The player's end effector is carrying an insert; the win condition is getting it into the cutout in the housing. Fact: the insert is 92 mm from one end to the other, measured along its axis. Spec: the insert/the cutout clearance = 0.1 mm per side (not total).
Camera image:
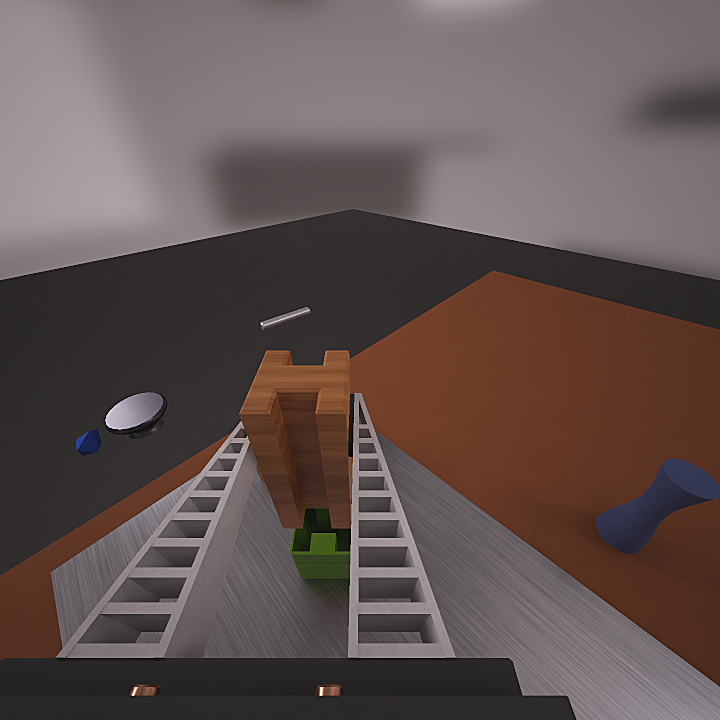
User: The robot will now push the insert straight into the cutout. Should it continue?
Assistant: Yes. It's lined up and straight, so slide it straight in.
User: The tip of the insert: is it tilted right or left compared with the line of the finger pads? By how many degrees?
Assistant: 0.0°
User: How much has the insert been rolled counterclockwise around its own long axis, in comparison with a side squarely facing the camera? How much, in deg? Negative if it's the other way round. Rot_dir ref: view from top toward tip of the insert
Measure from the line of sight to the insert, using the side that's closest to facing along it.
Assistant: -15.4
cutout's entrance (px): (325, 519)
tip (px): (320, 495)
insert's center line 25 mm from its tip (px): (316, 472)
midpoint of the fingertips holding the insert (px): (313, 400)
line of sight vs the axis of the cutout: 23.6°
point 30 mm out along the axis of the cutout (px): (321, 496)
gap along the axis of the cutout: 31.5 mm
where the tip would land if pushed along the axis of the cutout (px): (325, 519)
